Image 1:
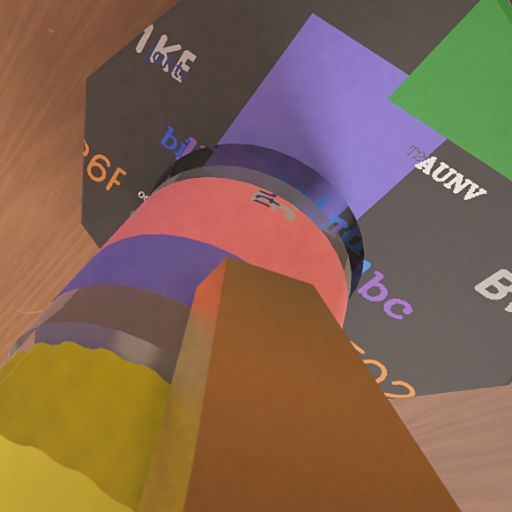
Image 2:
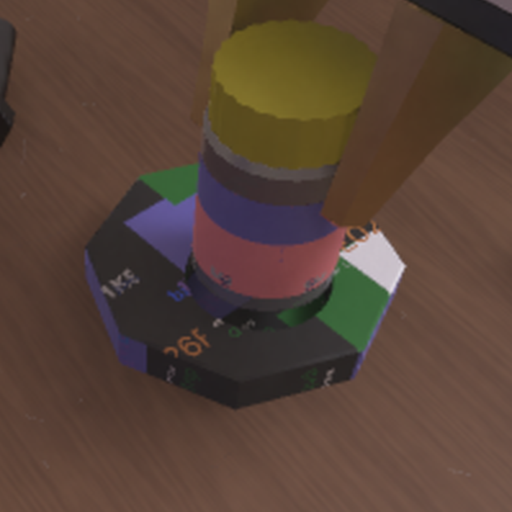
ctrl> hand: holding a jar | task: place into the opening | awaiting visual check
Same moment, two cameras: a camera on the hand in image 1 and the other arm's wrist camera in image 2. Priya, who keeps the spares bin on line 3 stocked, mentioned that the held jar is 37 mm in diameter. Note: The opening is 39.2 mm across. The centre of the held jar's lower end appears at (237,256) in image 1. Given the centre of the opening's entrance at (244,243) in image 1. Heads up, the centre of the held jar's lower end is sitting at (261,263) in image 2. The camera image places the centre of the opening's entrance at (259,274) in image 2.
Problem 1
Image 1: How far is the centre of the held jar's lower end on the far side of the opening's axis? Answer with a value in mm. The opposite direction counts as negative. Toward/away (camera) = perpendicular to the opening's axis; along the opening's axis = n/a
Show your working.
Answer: Image 1: leading end at (237,256), opening at (244,243)
Image 2: leading end at (261,263), opening at (259,274)
Let g be the gap along the axis, d the offset away from image 1's camera, and s the offset to the right in image 1
s ≈ 0.0 mm
In image 1 it looks 2.6 mm out along the axis: 0.59 g + 0.81 d = 2.6
In image 2 it looks 2.9 mm out along the axis: 0.71 g - 0.32 d + 0.63 s = 2.9
Solving: g = 4.2 mm, d = 0.2 mm
So: 0.2
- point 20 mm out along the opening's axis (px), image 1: (207,311)
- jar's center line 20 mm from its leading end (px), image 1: (197,329)
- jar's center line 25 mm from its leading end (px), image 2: (275,187)
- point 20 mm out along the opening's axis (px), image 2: (269,216)
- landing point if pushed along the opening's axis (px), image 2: (259,274)
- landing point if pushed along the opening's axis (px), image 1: (243,244)
